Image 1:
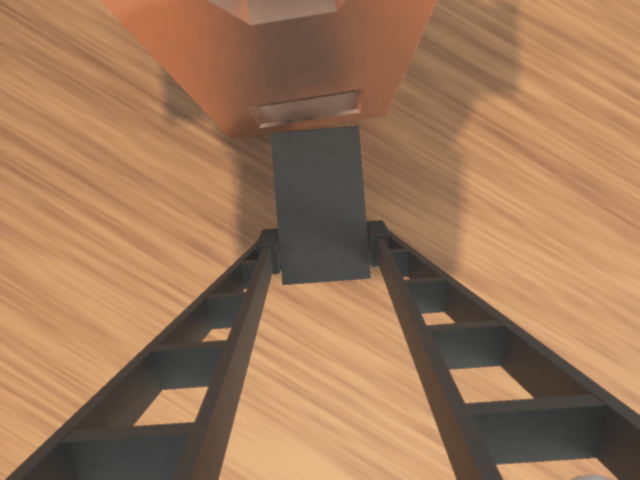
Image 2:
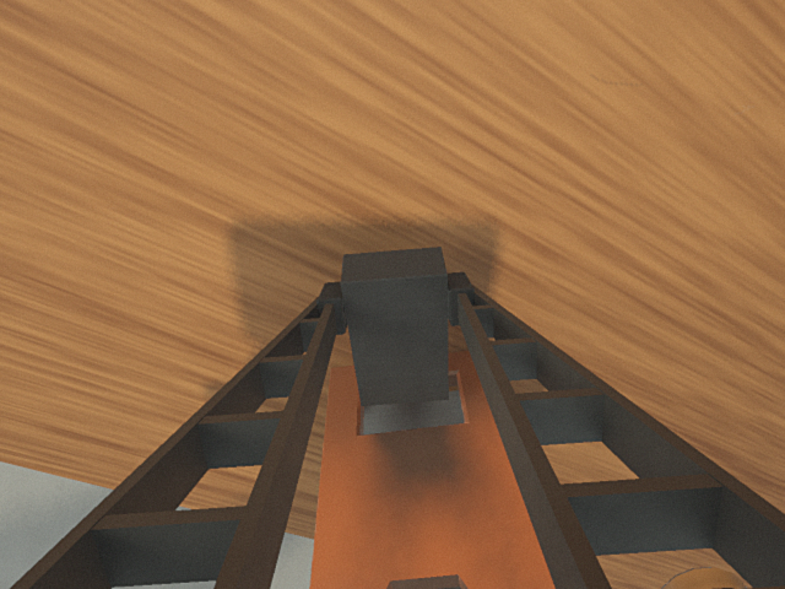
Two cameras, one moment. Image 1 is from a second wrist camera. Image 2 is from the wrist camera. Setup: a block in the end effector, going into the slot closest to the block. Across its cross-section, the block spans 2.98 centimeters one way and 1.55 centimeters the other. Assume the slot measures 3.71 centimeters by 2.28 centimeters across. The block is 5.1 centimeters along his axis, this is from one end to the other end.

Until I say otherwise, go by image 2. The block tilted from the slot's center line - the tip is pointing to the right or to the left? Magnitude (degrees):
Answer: 4° left
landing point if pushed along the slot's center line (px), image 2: (407, 404)
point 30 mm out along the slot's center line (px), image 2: (399, 341)
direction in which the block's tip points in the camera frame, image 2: [0.08, 0.81, 0.59]
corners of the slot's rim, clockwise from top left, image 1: (250, 107), (362, 89), (357, 111), (261, 126)
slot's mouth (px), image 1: (308, 109)
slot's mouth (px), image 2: (410, 401)
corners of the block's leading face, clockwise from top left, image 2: (362, 374), (443, 368), (448, 400), (361, 406)
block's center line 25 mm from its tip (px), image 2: (399, 333)
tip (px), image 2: (403, 386)
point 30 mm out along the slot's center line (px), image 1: (320, 193)
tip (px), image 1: (315, 134)
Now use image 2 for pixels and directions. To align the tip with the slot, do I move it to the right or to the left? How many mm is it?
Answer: 1.3 mm right
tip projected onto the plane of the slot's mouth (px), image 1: (311, 108)
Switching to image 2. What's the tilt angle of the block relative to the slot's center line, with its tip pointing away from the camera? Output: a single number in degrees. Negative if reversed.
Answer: -1
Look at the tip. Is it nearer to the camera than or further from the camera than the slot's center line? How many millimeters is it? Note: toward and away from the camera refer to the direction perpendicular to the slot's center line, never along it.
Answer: 0.9 mm nearer
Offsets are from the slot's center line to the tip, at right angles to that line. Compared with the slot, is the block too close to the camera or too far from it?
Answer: Too close
